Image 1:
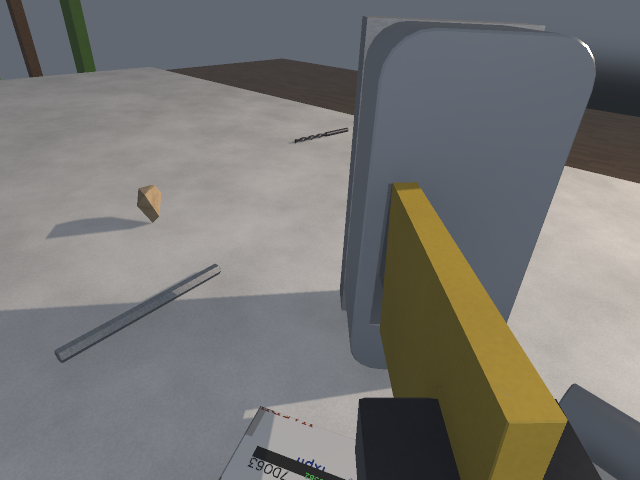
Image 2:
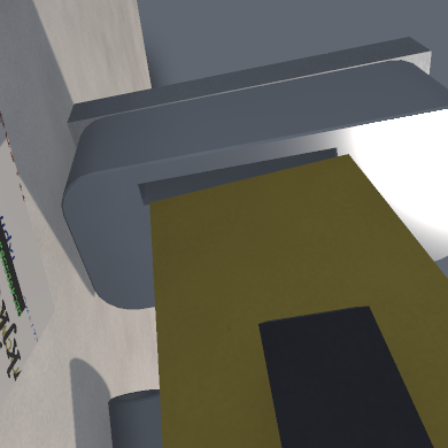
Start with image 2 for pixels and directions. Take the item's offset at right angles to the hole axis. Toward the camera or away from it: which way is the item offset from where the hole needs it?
Away
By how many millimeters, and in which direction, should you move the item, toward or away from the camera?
1.1 mm toward the camera
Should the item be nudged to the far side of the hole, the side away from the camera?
No
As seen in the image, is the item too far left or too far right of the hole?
Too far right
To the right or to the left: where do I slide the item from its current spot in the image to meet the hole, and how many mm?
To the left, 2.3 mm
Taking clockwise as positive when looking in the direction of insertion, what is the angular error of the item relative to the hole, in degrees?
-2°
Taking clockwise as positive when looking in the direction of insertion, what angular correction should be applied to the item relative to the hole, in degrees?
2°
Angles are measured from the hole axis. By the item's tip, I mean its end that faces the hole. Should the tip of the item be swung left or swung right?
It should be swung right.
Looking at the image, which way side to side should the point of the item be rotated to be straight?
Right
